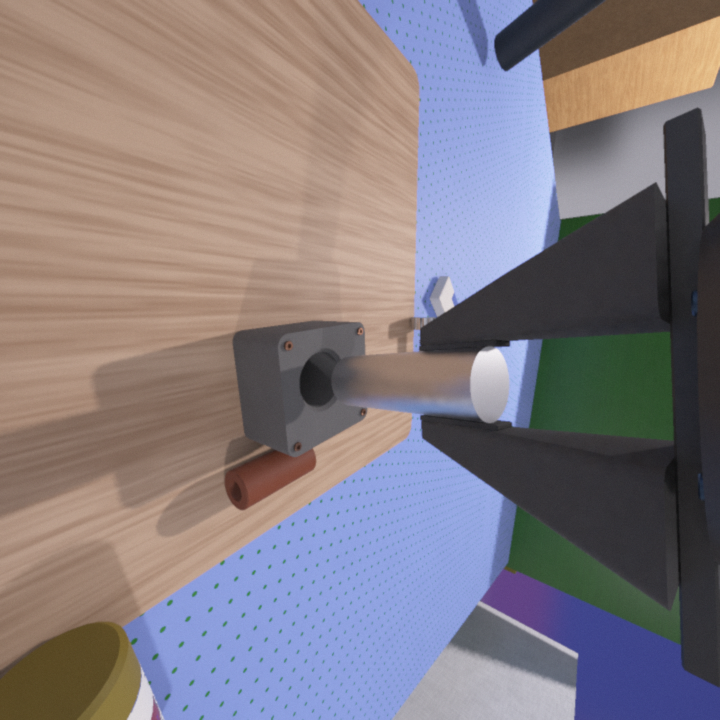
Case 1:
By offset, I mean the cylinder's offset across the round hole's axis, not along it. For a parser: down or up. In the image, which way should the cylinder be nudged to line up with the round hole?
down
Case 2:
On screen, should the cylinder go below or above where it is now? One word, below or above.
below
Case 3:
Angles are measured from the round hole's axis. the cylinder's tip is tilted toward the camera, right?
no
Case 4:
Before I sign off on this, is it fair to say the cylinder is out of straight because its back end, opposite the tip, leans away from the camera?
No
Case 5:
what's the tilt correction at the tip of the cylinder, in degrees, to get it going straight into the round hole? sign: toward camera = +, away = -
+15°
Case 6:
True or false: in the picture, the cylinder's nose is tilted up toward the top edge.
False
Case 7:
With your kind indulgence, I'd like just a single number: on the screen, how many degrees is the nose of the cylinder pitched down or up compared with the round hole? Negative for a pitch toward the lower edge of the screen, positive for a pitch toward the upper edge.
-5°
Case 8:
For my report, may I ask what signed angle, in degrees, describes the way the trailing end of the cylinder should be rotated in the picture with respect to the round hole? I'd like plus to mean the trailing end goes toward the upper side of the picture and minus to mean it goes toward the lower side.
-5°
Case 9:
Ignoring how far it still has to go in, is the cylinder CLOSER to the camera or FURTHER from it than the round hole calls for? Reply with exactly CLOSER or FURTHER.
FURTHER
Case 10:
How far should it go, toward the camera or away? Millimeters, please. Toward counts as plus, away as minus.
+4.7 mm
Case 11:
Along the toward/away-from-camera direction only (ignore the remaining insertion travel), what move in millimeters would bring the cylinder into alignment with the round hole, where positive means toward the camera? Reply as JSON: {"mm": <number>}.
{"mm": 4.7}
